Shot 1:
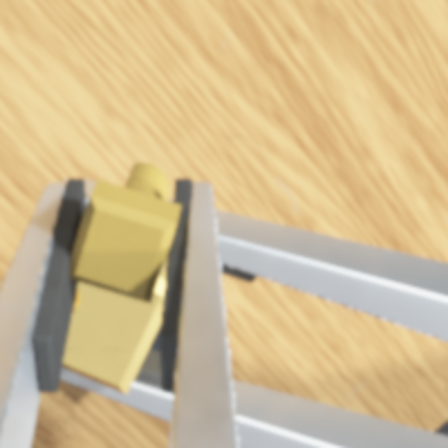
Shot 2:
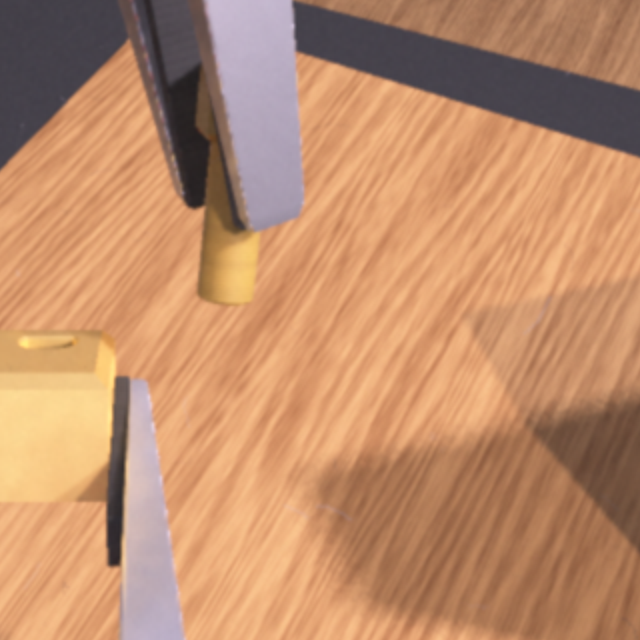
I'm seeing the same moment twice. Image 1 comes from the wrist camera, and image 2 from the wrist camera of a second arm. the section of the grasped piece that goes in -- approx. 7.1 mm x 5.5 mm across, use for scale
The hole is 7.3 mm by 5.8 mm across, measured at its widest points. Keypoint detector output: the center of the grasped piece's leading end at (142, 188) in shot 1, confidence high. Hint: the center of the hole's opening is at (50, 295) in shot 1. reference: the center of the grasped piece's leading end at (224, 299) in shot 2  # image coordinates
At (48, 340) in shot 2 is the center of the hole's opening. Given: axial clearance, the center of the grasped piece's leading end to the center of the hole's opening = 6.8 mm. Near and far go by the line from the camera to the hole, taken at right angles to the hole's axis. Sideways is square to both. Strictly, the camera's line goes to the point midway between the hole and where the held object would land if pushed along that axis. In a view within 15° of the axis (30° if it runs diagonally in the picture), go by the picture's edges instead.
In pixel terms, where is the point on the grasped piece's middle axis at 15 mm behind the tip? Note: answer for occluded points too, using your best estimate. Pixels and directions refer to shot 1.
(131, 219)
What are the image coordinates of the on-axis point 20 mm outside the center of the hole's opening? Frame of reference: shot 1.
(22, 359)
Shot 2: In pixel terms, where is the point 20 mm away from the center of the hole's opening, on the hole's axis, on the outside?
(43, 186)
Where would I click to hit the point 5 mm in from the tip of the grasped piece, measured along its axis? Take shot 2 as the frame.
(228, 259)
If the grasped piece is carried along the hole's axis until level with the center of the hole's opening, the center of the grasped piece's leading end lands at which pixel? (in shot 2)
(223, 352)
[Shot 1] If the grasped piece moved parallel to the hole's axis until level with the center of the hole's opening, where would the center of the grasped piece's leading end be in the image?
(147, 171)
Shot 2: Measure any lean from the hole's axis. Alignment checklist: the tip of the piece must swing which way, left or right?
right
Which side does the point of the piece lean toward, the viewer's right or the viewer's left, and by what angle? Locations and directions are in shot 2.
The viewer's left, 5°
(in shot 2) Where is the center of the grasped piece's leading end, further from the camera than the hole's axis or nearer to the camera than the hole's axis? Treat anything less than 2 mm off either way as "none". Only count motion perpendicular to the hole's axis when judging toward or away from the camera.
Nearer
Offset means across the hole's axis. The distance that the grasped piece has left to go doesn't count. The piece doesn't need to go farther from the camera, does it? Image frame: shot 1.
Yes, it does.
